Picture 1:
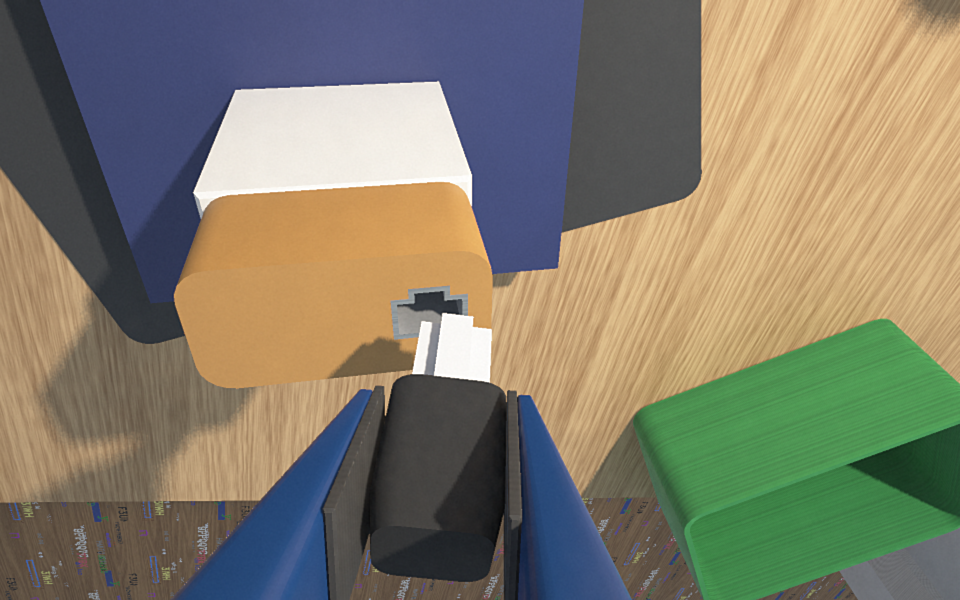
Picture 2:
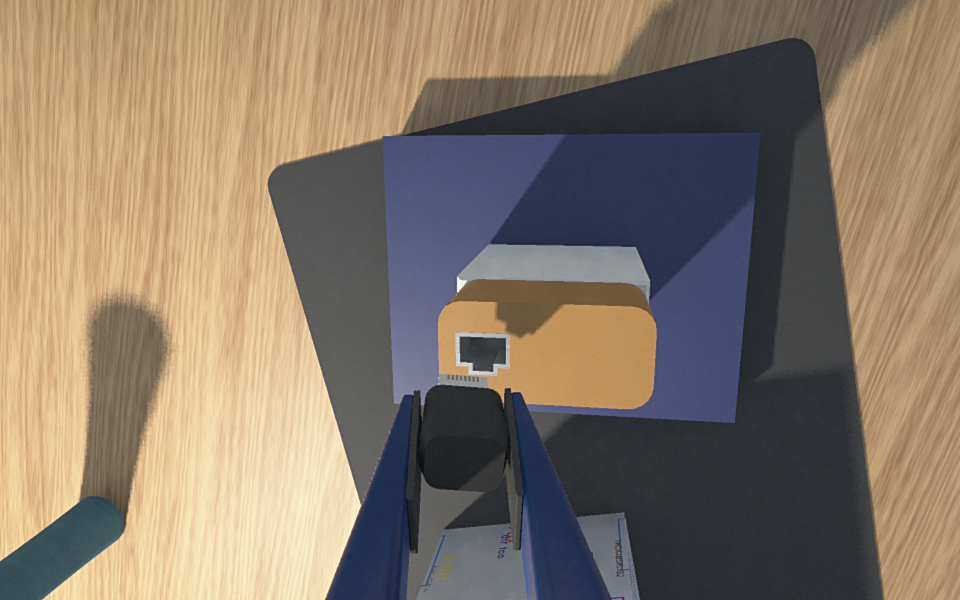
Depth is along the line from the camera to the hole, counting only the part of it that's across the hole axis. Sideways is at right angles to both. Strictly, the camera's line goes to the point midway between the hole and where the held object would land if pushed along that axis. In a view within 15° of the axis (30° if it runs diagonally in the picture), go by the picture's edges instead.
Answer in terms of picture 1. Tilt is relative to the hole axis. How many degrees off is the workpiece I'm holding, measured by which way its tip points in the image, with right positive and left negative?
12°

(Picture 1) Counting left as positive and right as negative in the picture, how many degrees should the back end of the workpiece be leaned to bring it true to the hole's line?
-12°

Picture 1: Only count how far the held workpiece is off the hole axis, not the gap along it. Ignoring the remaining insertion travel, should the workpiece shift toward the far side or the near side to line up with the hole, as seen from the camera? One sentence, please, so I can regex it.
It should shift toward the far side.

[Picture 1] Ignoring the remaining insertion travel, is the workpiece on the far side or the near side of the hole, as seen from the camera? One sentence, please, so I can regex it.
It is on the near side.

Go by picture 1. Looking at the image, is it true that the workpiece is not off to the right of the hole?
No

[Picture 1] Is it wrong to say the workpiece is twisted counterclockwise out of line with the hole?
Yes

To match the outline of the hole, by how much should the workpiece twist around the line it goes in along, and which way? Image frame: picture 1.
Anticlockwise, 6°.

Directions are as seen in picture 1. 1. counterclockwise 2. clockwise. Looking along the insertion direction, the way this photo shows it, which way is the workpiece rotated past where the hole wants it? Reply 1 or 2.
2
